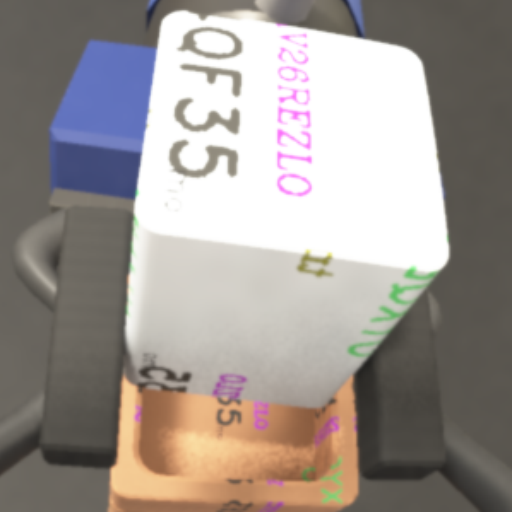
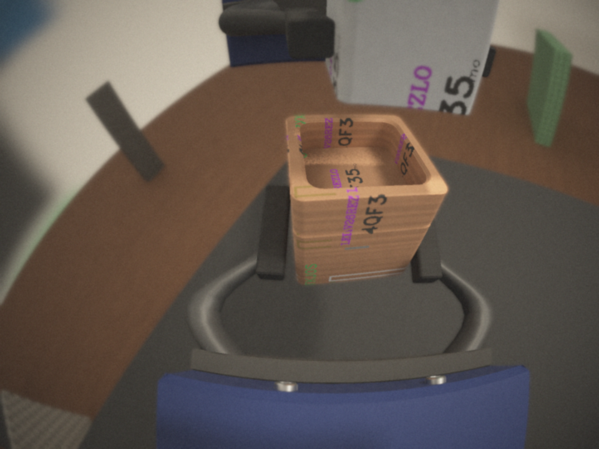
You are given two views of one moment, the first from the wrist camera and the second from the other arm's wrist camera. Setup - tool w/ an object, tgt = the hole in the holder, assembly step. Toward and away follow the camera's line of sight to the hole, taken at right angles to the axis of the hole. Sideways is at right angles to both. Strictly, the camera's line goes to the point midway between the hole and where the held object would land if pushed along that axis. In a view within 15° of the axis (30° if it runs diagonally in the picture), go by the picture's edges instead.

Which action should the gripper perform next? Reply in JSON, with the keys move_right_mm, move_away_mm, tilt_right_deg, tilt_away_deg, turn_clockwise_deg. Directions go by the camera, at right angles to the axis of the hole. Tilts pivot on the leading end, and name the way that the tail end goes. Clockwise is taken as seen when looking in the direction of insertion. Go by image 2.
{"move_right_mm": -5.2, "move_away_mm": 2.0, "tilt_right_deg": 0, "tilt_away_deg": 0, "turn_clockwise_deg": -4}
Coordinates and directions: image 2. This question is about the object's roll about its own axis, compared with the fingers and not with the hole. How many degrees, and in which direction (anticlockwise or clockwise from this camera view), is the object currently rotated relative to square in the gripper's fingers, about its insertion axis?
4°, clockwise
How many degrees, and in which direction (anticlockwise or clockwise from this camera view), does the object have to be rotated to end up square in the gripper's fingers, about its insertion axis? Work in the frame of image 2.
4°, anticlockwise
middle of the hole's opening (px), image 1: (239, 383)
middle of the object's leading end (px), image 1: (234, 303)
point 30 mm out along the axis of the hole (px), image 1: (283, 295)
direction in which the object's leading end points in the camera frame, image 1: [-0.03, 0.43, 0.90]
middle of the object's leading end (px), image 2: (391, 82)
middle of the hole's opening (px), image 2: (359, 145)
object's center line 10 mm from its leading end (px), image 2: (397, 38)
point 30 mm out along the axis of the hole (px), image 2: (372, 31)
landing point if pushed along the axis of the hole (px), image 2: (378, 153)
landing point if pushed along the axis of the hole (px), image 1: (213, 359)
